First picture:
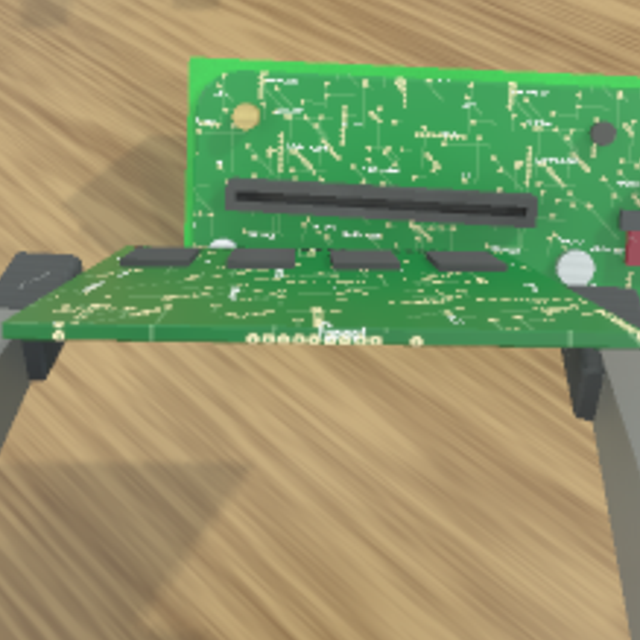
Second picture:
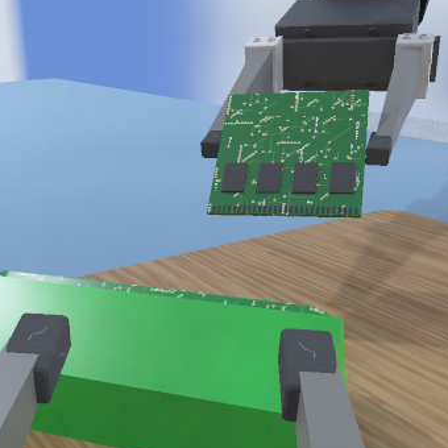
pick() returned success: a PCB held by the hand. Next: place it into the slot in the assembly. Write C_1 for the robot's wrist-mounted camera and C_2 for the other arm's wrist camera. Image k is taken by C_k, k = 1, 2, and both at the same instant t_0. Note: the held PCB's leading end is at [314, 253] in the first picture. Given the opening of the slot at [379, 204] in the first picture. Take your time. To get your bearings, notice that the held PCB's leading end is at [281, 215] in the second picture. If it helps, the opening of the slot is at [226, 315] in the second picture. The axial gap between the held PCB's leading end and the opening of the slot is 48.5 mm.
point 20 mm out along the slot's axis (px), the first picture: [377, 217]
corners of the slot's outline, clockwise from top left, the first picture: [238, 191], [524, 207], [523, 217], [237, 201]
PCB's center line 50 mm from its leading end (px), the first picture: [319, 309]
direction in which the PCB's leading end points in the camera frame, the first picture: [0.01, -0.11, 0.99]
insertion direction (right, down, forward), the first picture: [0.10, -0.16, 0.98]
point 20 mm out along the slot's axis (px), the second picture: [239, 269]
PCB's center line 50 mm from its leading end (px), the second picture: [294, 117]
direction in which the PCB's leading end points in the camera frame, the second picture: [-0.19, 0.87, -0.45]
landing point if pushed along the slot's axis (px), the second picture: [253, 322]
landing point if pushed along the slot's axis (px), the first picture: [332, 213]
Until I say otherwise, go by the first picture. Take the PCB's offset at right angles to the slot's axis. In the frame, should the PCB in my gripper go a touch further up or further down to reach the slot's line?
up
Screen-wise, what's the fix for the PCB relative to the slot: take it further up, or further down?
Take it further up on the screen.
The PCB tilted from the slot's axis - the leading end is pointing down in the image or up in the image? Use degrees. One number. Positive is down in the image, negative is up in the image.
3.1
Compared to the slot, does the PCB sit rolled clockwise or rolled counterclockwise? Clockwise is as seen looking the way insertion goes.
counterclockwise
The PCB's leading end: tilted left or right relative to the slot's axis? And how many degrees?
left, 5.2°
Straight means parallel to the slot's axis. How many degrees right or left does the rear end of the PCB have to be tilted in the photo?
5.2° left.
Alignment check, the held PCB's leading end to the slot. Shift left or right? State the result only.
right
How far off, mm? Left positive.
9 mm
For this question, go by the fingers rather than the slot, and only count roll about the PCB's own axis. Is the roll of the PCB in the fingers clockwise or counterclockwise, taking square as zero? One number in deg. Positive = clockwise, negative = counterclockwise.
-1.9
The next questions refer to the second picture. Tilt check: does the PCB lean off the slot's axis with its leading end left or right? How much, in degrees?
right, 5.8°
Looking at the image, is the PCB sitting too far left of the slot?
No
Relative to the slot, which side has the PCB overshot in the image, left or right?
Right
